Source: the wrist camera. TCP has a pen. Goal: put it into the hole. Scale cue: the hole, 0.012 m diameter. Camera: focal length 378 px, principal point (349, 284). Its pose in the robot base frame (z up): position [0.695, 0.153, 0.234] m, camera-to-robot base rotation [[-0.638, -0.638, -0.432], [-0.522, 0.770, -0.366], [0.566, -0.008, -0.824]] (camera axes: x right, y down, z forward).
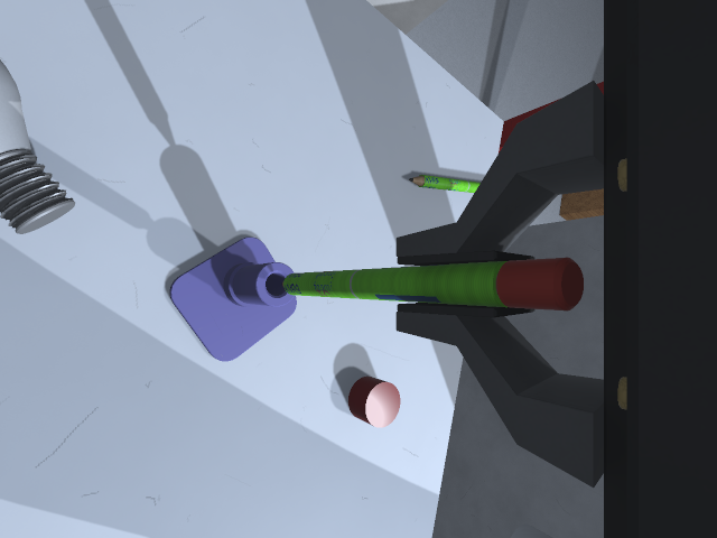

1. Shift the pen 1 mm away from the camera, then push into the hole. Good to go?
No. That move goes the wrong way. Shift the pen 1 mm towards the camera. Then push it straight in.

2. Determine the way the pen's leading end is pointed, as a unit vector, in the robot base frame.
[-0.01, -0.02, -1.00]

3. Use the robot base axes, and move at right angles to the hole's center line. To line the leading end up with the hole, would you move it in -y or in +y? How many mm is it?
0 mm

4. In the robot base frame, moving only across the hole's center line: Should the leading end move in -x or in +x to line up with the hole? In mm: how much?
1 mm +x

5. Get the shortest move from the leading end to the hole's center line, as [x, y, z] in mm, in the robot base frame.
[0.5, 0.5, 0.0]

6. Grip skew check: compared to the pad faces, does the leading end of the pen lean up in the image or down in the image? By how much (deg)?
0°

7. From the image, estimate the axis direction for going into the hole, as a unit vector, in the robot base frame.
[0.00, 0.00, -1.00]
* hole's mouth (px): (277, 284)
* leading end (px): (282, 284)
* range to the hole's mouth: 19.8 cm
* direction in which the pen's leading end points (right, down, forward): [-0.55, 0.00, 0.84]
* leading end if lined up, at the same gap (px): (281, 284)
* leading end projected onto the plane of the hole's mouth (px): (278, 284)
